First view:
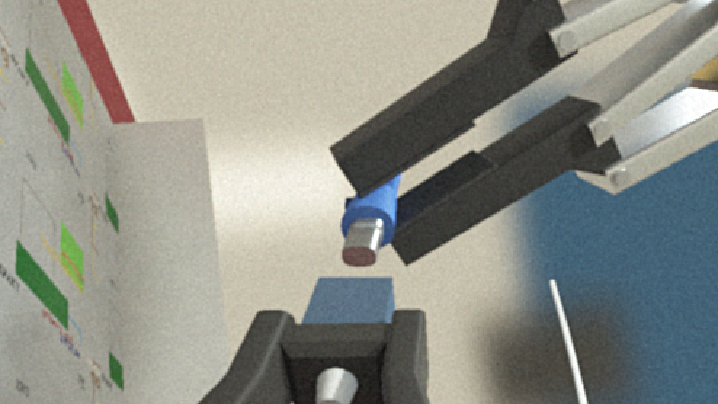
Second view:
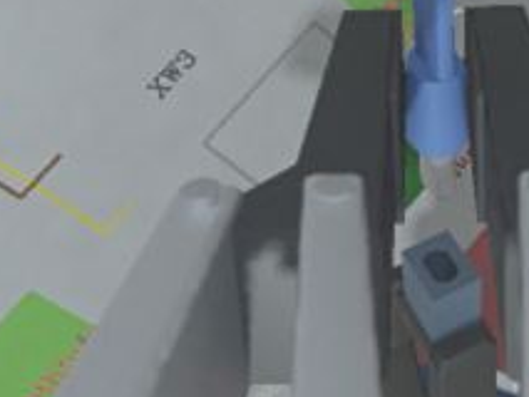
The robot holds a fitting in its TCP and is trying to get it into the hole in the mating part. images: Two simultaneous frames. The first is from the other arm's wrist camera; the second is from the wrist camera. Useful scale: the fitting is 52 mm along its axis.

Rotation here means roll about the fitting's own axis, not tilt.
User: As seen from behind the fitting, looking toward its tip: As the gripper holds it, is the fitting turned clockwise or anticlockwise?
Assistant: anticlockwise
